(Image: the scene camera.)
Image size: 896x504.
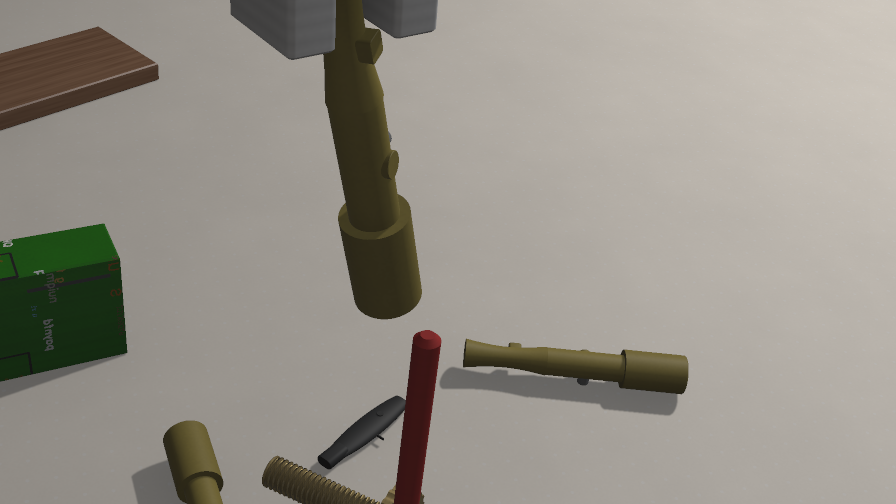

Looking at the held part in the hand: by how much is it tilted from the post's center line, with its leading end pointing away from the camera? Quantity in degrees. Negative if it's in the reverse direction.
9

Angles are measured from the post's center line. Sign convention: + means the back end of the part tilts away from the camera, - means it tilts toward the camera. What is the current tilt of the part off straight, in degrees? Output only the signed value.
-9

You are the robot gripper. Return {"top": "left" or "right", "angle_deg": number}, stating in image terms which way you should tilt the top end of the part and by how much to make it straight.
{"top": "right", "angle_deg": 10}

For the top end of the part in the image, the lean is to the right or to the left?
left

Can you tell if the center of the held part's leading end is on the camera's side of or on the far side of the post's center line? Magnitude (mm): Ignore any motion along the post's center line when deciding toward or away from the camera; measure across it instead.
camera's side, 2.9 mm

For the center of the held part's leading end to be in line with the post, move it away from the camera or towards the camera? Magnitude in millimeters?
away, 2.9 mm
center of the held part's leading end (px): [388, 294]
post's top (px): [427, 334]
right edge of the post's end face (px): [435, 335]
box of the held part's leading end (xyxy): [354, 270, 422, 320]
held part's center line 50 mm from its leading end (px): [352, 88]
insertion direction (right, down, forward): [-0.11, 0.81, 0.58]
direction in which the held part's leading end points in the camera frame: [0.08, 0.71, 0.70]
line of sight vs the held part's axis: 44°
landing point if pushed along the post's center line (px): [383, 339]
